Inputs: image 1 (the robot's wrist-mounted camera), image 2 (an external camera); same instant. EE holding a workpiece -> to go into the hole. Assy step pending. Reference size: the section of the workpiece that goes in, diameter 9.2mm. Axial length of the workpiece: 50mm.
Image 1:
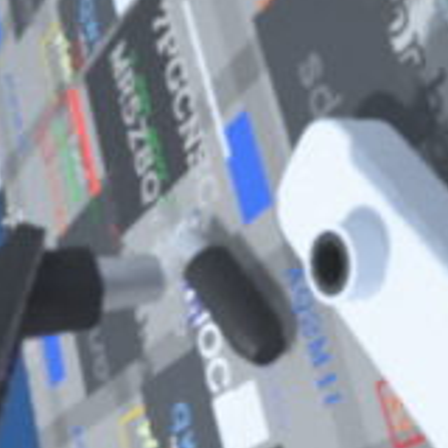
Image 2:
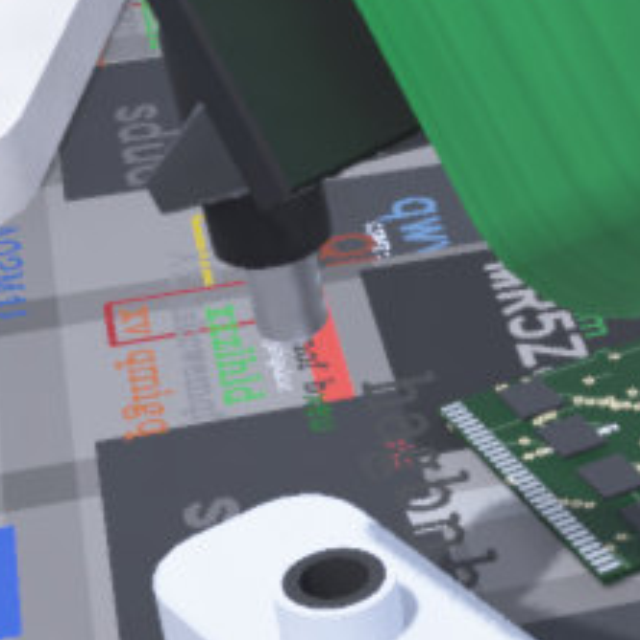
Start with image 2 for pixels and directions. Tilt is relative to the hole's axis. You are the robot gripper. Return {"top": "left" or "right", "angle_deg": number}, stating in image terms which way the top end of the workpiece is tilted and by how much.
{"top": "left", "angle_deg": 4}
